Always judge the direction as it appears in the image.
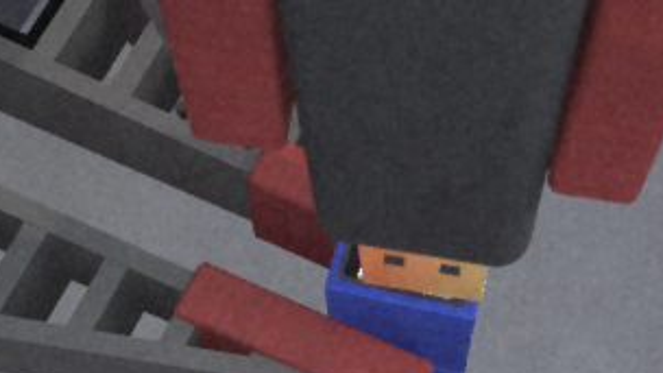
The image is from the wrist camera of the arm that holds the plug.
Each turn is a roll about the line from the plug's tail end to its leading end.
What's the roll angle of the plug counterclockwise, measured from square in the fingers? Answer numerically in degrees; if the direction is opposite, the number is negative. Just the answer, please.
-3
